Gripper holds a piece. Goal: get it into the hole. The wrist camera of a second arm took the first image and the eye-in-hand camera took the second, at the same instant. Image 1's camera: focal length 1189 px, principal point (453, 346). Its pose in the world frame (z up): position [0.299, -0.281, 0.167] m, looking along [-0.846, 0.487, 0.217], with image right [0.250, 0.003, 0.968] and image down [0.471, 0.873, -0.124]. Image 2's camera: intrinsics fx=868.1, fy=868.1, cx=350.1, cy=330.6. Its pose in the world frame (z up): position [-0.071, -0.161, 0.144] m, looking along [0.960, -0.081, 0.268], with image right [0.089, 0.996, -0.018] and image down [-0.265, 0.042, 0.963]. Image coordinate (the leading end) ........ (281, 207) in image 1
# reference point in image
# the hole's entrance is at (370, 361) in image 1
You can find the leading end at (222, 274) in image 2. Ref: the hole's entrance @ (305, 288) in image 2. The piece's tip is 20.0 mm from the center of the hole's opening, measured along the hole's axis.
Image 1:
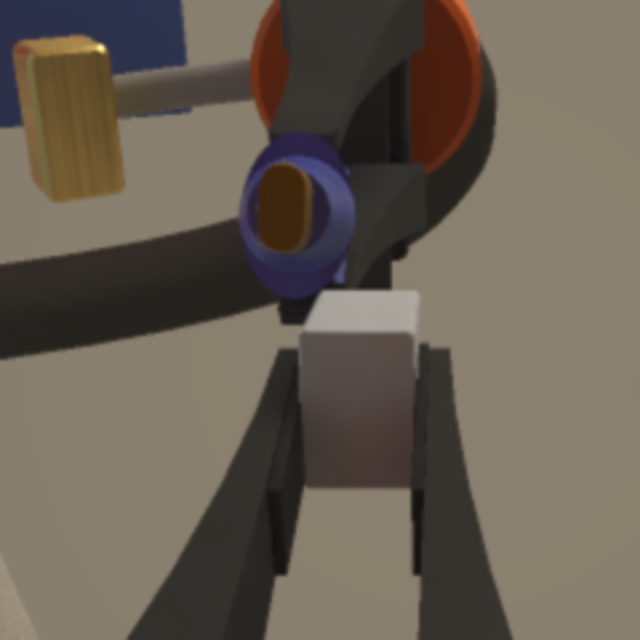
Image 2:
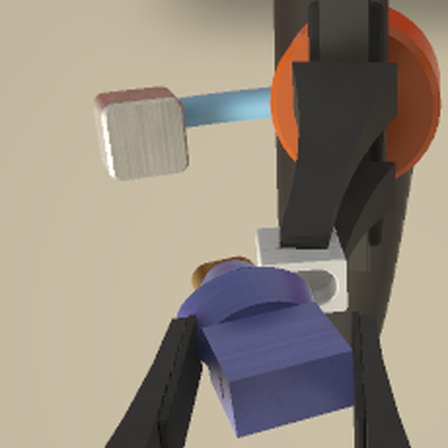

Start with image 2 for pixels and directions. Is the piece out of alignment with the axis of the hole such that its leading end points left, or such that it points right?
left

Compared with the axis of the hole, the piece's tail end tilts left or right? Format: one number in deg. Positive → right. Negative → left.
12.6

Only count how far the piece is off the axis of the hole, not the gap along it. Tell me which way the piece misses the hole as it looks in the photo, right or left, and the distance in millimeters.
Left, 19.0 millimeters

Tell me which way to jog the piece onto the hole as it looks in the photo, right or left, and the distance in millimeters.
Right, 19.0 millimeters

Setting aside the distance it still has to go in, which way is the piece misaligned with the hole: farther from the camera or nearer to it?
Nearer

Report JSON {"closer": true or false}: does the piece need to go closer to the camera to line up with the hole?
{"closer": false}

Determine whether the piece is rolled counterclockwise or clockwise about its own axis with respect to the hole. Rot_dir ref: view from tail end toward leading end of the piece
counterclockwise

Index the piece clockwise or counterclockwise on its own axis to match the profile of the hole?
clockwise
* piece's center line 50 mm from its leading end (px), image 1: (316, 225)
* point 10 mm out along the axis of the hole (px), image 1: (374, 344)
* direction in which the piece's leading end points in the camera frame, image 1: [0.00, 0.04, -1.00]
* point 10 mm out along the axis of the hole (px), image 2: (309, 306)
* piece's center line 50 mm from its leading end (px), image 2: (291, 387)
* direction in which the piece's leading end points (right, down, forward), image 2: [-0.37, -0.46, 0.81]
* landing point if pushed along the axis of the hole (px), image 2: (220, 239)
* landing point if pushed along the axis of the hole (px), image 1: (262, 227)

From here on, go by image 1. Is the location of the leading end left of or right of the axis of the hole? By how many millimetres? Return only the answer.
left, 15.4 mm

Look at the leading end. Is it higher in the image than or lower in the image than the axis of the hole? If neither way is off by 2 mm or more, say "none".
higher
